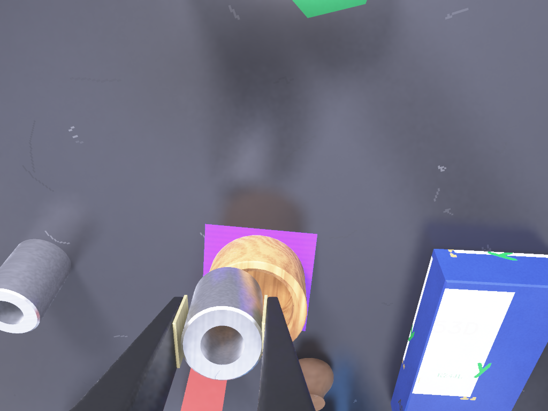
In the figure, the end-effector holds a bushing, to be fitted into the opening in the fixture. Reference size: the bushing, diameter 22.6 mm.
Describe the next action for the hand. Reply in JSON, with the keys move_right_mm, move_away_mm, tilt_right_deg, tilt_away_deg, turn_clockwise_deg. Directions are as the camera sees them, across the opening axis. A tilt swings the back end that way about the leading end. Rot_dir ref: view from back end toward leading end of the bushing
{"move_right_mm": 8.9, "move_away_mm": 5.4, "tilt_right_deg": -3, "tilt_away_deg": 4, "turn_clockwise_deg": 0}
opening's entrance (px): (253, 310)
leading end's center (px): (228, 299)
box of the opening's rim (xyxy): [212, 273, 293, 345]
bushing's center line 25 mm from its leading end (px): (223, 339)
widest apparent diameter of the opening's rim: 81 px
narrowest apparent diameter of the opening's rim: 71 px
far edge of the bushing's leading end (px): (222, 329)
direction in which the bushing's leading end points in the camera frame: [-0.04, -0.25, 0.97]
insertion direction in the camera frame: [0.02, -0.31, 0.95]
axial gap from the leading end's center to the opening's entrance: 4.5 mm
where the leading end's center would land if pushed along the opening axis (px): (229, 292)
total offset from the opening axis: 10.4 mm
